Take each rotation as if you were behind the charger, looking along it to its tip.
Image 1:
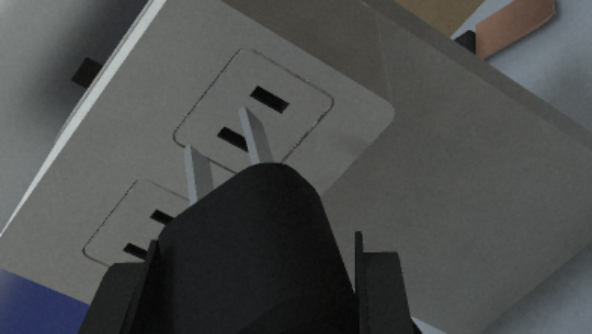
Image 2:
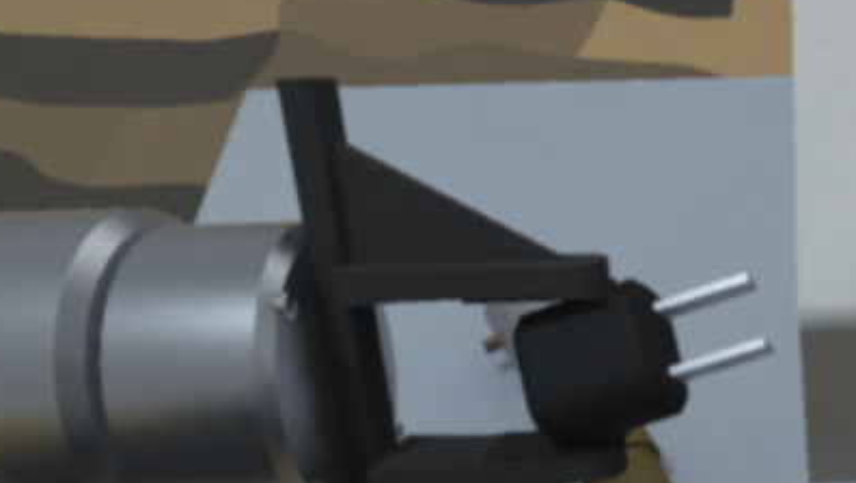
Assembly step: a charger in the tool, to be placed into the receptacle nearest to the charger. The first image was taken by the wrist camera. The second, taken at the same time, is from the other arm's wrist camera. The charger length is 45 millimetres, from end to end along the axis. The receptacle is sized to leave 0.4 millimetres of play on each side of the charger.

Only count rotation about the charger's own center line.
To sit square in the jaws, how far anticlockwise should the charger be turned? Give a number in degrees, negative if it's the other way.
-29.1
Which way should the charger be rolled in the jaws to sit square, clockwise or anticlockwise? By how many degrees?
Clockwise, 29.1°
